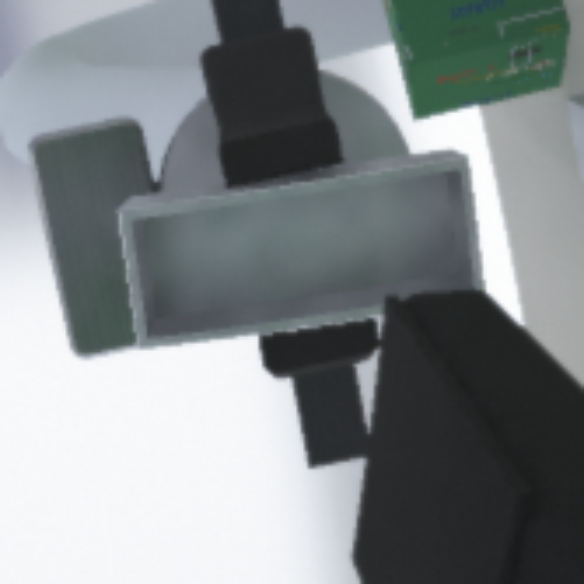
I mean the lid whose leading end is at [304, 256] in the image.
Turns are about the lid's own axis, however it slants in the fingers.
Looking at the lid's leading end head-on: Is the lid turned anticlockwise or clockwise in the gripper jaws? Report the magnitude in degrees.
Clockwise, 4°
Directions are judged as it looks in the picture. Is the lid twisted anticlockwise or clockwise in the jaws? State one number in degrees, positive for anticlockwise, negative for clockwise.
-4
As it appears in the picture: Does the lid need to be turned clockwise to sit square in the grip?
No
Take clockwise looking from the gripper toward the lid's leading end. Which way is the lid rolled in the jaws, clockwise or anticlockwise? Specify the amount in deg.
Anticlockwise, 4°
